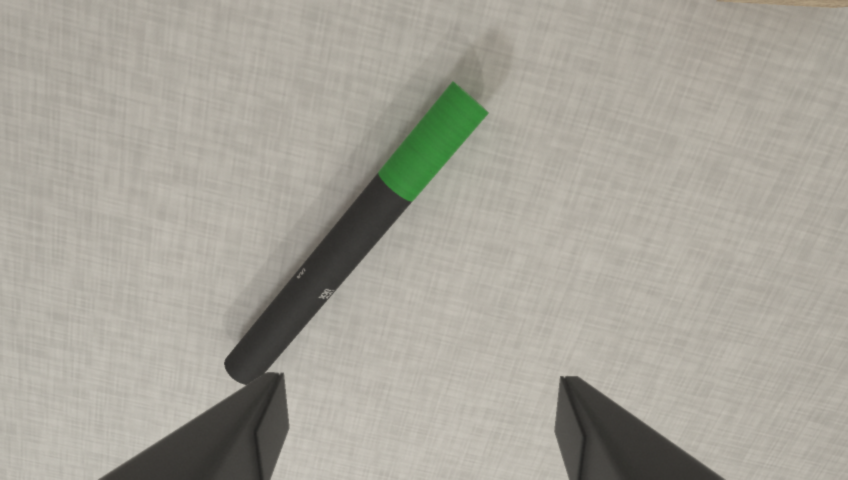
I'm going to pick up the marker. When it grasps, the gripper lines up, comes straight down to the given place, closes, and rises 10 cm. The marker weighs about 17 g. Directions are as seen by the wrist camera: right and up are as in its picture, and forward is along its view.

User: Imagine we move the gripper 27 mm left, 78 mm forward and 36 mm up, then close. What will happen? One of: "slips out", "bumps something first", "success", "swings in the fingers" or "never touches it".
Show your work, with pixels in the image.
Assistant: Open fingertips: (267, 245) and (433, 246)
Their height above the table: 4 mm
Way in: clear.
The fingers overlap it by 12 mm from their tips.
Width at the pads: 32 mm
Once gripped, the pads press on it head-on.
Weight: about 17 g
Center of mass: (346, 245), 2 mm horizontally from the middle of where it's gripped
The pads can hold that.
Answer: success

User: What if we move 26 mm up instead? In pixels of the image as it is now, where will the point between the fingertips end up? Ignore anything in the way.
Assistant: (421, 291)

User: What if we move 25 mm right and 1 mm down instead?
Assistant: (527, 407)

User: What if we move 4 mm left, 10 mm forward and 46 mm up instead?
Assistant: (404, 208)

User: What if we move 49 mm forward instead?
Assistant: (422, 356)

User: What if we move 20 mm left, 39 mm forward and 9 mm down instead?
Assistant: (357, 392)

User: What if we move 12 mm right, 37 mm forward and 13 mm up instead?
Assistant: (463, 323)

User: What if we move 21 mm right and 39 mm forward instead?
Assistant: (491, 363)

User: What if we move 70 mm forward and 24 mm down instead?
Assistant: (422, 411)
